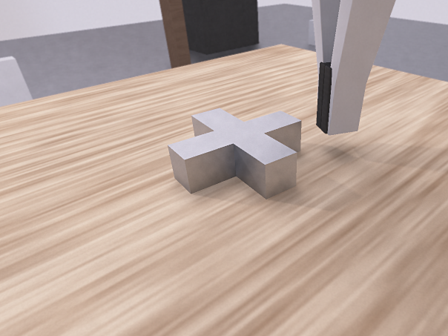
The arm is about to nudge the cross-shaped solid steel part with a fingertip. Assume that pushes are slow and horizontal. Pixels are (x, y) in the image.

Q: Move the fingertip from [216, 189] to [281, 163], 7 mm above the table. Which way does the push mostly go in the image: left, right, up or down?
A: right

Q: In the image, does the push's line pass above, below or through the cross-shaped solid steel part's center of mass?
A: Below it

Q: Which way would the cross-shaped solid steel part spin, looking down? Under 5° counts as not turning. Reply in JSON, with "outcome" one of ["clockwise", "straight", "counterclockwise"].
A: {"outcome": "counterclockwise"}
